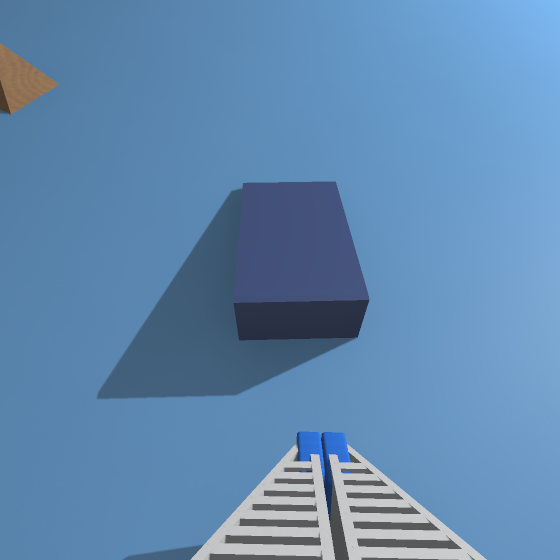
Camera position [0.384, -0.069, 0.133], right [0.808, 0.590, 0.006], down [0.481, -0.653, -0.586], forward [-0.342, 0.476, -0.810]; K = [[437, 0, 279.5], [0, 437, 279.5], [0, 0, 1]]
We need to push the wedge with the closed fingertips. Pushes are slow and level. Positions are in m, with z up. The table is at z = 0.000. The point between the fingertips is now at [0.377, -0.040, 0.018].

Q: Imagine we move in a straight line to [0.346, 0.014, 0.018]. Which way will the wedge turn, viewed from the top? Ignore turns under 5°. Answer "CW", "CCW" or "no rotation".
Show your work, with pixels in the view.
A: The push goes from [319, 459] to [331, 264].
In the view, it goes mostly up.
The center of mass is at [295, 260]. Projected to the push's height, it's at [296, 242].
The push's line passes right of the center of mass.
Pushing up, right of the center of mass, turns it counterclockwise.
Answer: CCW
